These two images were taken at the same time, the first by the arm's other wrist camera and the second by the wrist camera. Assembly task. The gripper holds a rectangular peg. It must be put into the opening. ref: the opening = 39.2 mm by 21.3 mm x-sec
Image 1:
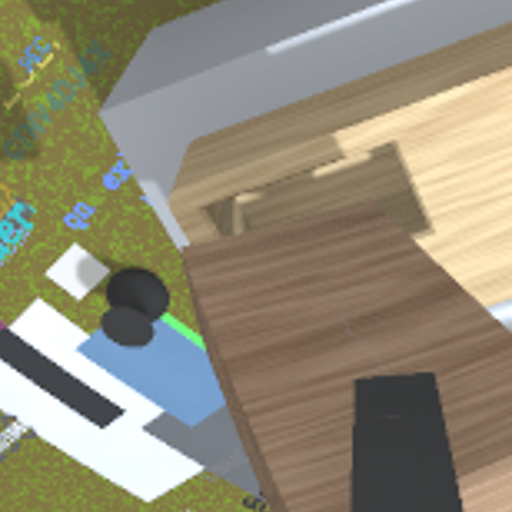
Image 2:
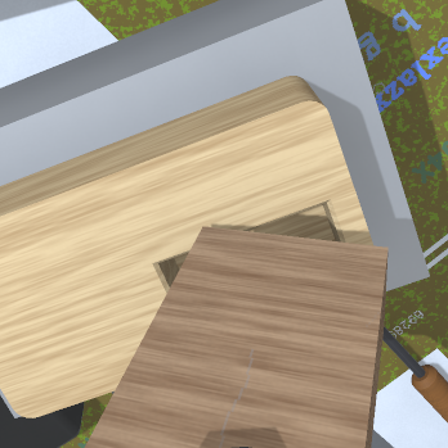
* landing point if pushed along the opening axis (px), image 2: (287, 253)
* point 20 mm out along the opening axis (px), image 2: (271, 330)
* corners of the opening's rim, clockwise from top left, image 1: (203, 209), (392, 144), (430, 231), (250, 289)
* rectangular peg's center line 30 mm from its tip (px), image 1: (338, 349)
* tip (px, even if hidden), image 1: (284, 266)
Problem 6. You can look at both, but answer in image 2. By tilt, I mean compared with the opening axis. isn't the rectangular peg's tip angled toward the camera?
yes
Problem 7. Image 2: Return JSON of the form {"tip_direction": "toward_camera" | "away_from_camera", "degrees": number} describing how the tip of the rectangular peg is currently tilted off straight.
{"tip_direction": "toward_camera", "degrees": 3}
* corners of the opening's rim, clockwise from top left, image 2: (157, 265), (327, 204), (356, 283), (193, 340)
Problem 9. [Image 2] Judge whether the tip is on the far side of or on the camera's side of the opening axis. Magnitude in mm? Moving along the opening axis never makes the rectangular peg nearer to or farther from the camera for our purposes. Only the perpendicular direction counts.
camera's side, 3.4 mm
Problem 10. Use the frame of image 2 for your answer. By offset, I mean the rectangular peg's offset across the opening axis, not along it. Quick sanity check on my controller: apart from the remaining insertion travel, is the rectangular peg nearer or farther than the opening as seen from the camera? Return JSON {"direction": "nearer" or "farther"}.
{"direction": "nearer"}
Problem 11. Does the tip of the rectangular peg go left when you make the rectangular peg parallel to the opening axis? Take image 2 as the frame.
yes
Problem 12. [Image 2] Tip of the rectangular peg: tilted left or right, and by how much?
Right by 22°
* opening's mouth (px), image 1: (317, 221)
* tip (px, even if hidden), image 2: (293, 271)
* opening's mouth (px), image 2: (258, 274)
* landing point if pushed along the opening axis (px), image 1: (286, 243)
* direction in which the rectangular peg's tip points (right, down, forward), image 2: [0.32, -0.46, 0.83]
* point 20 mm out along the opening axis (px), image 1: (314, 285)
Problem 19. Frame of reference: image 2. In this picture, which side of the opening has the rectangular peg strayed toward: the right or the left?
It has strayed toward the right.
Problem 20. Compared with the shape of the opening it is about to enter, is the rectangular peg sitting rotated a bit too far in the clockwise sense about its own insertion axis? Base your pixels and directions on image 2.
Yes
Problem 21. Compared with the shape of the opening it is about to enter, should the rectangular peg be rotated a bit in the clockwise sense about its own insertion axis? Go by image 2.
No
